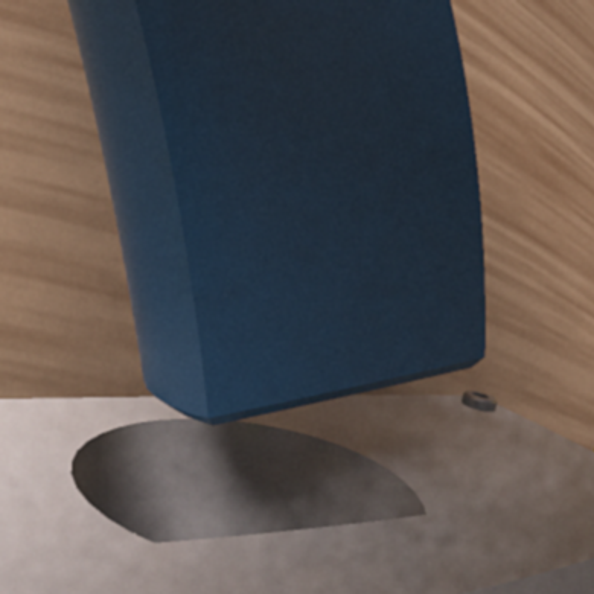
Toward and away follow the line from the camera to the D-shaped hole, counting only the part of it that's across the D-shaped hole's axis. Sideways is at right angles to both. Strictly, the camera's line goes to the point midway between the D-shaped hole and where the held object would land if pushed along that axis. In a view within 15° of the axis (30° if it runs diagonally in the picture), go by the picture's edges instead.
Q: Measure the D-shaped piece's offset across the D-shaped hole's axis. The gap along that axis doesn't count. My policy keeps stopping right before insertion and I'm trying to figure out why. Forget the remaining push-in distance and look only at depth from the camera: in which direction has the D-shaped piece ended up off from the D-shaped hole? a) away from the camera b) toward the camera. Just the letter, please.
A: a
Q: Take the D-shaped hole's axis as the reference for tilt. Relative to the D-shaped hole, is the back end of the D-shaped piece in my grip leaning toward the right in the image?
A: No
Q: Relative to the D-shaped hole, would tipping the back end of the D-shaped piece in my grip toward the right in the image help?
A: Yes
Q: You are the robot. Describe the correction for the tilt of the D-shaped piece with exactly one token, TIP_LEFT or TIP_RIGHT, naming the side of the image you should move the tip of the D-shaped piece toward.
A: TIP_LEFT
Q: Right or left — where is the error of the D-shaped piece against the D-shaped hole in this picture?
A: Right
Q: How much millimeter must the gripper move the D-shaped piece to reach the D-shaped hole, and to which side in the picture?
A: 4 mm to the left
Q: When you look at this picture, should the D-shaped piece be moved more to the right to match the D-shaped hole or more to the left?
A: left
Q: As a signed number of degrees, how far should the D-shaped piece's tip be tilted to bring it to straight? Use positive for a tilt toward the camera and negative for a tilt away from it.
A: +7°
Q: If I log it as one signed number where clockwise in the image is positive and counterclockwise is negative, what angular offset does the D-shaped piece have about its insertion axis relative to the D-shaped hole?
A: 9°
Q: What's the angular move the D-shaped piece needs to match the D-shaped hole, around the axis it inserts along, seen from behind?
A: 9 degrees counterclockwise
